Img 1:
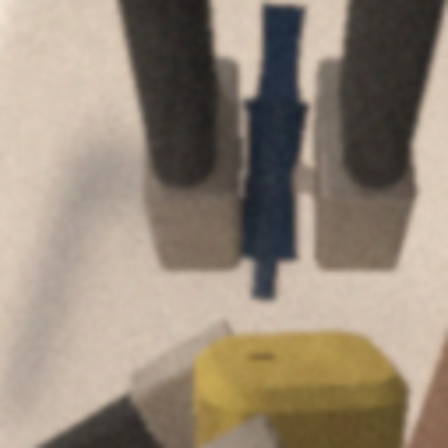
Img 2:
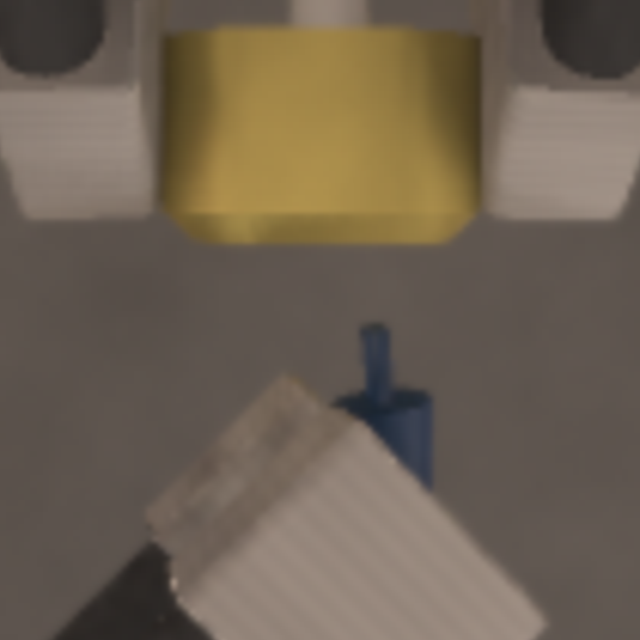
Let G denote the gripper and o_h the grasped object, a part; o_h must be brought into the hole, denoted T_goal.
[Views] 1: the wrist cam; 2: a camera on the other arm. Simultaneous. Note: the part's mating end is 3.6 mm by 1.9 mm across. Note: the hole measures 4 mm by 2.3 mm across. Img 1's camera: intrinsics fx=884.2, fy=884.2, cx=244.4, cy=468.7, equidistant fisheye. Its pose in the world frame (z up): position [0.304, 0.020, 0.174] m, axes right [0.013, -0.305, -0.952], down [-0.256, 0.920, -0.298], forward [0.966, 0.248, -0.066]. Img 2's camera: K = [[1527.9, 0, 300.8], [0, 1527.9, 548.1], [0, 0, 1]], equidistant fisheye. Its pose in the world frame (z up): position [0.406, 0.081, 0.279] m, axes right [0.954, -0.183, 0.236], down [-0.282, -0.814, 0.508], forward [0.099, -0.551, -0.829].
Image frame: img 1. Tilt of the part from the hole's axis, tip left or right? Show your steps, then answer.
Tip at (263,299)
30 mm back along its center line: (278,85)
If it were straight, that would be at (266,85)
The difference has a component of 11.7 px right
At about 7.56 px/mm, that's 11.7 / 7.56 = 1.5 mm
Its tail end leans asin(1.5 / 30) = 3° that way, so its tip points left
Answer: Left
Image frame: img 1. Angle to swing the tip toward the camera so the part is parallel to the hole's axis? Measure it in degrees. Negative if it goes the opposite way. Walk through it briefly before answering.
If it were straight, the part would be seen about 72° from end-on
It's seen about 79° from end-on
Its tail end leans 79 - 72 = 7° away from the camera, so its tip points toward the camera
Answer: -7
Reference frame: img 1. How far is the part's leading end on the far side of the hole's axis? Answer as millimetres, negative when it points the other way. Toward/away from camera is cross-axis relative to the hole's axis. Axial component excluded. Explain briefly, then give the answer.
Img 1: tip at (263,299), hole at (262,356)
Img 2: tip at (374,327), hole at (328,238)
Let g be the gap along the axis, d the offset away from img 1's camera, and s the offset to the right in img 1
s ≈ 0.0 mm
In img 1 it looks 8.1 mm out along the axis: 0.93 g + 0.37 d = 8.1
In img 2 it looks 3.7 mm across the axis (right is positive): 0.98 d - 0.2 s = 3.7
Solving: g = 7.2 mm, d = 3.8 mm
Answer: 3.8
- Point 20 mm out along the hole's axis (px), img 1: (264,216)
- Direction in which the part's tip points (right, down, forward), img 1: [-0.06, 0.92, 0.38]
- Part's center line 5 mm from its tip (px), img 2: (380,388)
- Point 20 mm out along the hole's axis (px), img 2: (327,485)
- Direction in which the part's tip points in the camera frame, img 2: [-0.11, -0.94, -0.32]
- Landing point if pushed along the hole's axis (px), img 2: (374,238)
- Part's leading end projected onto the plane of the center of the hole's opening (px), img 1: (262,347)
